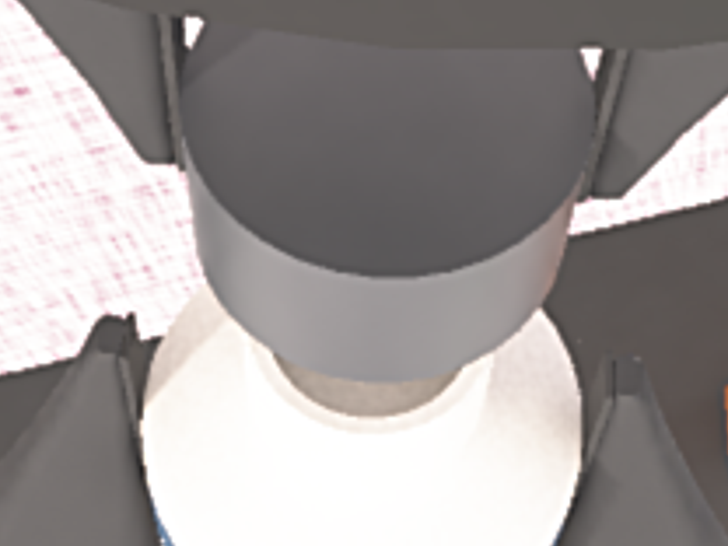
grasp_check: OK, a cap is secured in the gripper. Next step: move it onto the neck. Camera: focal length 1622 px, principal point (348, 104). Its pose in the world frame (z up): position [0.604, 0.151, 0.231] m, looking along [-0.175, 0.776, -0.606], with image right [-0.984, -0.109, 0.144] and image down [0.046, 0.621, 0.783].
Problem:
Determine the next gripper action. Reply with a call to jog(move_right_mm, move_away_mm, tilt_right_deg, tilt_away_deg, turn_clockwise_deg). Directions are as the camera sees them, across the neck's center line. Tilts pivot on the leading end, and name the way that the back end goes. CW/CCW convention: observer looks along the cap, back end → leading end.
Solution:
jog(0.0, 0.0, 0, 0, 0)
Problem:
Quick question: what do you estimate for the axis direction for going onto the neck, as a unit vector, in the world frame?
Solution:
[-0.09, 0.99, -0.05]
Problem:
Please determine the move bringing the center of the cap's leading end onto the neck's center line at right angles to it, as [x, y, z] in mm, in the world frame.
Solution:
[0.0, 0.0, 0.0]
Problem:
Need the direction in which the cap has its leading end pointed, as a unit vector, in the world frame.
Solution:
[-0.09, 0.99, -0.05]
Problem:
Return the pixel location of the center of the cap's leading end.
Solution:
(378, 213)
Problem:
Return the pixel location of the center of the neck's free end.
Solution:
(370, 321)
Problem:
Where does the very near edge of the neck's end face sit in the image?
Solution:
(361, 435)
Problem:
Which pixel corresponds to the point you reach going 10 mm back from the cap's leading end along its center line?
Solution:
(384, 135)
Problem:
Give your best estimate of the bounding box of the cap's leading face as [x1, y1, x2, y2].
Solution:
[191, 63, 563, 384]
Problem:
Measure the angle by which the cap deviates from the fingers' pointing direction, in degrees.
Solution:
0.0
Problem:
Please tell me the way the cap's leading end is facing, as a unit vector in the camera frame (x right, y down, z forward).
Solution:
[-0.02, 0.57, 0.82]
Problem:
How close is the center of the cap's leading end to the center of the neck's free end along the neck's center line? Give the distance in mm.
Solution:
16.7 mm
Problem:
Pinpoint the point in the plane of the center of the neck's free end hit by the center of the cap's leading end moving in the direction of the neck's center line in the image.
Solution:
(370, 321)
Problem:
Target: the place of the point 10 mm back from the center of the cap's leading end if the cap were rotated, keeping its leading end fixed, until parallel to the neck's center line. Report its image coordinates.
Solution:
(384, 135)
